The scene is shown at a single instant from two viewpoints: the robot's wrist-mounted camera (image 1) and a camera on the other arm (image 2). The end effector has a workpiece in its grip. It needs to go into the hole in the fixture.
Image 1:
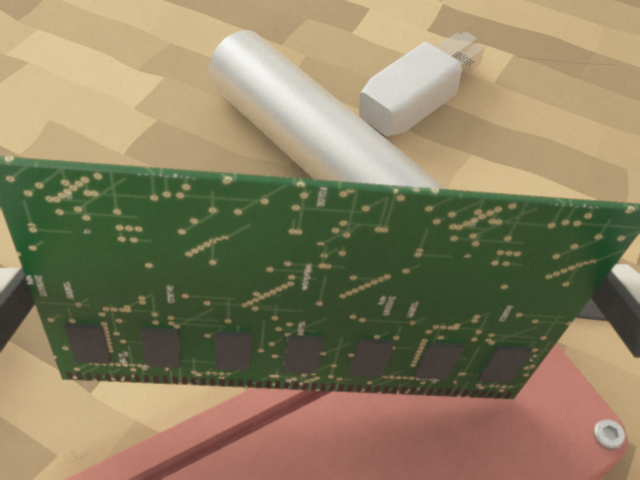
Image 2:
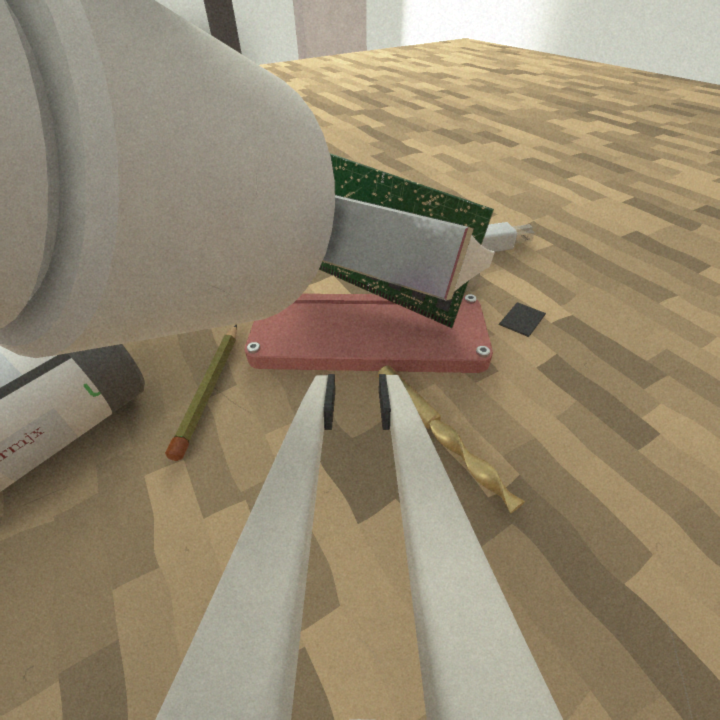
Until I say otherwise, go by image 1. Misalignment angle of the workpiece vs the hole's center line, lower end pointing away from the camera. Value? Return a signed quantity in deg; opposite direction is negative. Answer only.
-2
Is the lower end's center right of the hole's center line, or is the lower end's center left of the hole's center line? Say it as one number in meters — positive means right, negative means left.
0.000
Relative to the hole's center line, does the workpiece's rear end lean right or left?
right
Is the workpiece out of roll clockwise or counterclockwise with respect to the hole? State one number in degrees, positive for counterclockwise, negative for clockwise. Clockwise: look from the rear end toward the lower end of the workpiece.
-28
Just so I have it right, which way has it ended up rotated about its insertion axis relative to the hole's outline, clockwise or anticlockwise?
Clockwise
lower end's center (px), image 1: [295, 387]
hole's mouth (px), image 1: [297, 401]
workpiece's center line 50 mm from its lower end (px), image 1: [322, 250]
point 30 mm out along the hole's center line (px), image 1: [294, 338]
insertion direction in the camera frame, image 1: [-0.01, 0.59, 0.81]
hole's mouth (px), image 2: [371, 302]
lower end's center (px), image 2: [371, 292]
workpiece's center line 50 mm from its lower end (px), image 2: [383, 208]
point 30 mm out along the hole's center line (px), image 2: [371, 256]
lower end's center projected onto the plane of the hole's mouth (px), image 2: [371, 301]
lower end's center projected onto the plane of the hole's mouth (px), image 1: [295, 399]
